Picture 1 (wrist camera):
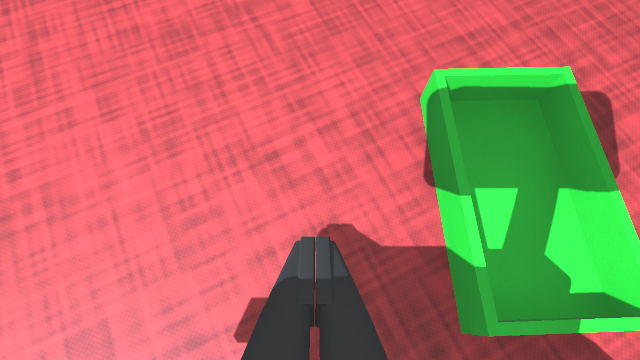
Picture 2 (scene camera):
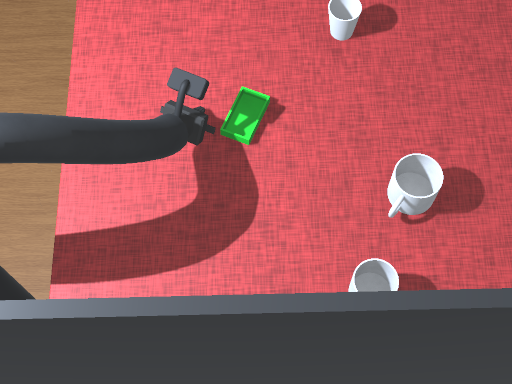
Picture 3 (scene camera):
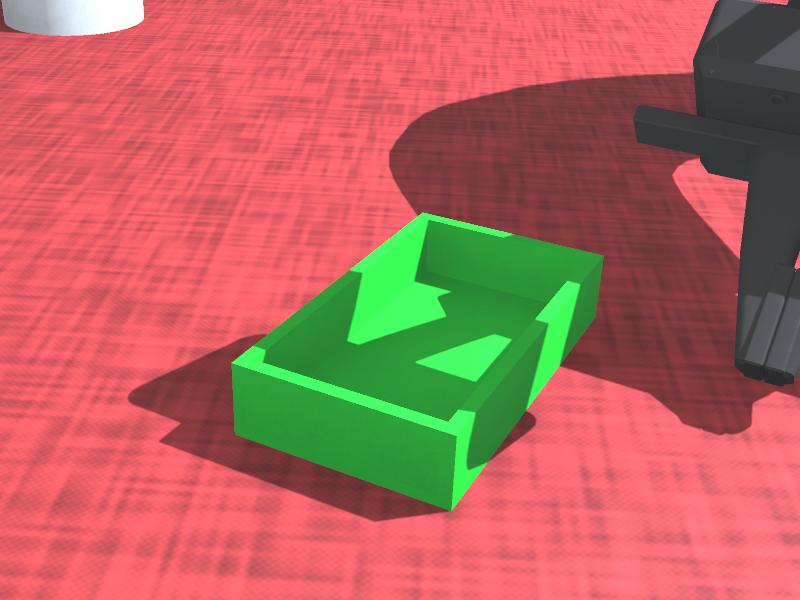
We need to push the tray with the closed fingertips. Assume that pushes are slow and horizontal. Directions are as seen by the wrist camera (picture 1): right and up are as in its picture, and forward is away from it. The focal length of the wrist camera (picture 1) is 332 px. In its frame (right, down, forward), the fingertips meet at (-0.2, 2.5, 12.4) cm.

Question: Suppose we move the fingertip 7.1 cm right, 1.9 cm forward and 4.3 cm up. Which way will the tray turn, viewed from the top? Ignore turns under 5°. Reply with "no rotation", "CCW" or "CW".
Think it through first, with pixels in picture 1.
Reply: The push goes from (315, 247) to (481, 138).
In picture 1, it goes mostly right.
The center of mass is at (515, 191). Projected to the push's height, it's at (524, 186).
The push's line passes above the center of mass.
Pushing right, above the center of mass, turns it clockwise.
Answer: CW
